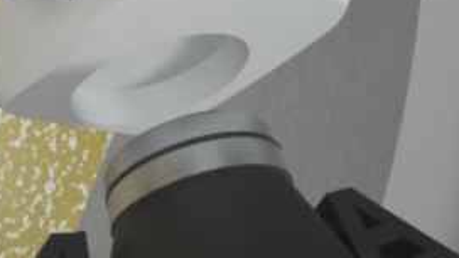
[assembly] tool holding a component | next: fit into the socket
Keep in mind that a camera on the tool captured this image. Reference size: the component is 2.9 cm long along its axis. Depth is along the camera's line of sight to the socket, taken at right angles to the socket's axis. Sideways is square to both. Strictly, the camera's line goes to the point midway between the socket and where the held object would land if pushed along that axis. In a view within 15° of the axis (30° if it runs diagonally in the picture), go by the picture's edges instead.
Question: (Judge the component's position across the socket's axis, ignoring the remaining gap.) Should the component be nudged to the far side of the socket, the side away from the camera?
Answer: No
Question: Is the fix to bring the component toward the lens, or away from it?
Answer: Toward the lens, 2.4 mm.
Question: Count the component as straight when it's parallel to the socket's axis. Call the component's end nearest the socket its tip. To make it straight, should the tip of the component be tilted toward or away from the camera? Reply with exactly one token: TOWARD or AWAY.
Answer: TOWARD
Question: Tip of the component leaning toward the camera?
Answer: No
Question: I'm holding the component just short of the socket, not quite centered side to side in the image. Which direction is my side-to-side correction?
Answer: Leftward.
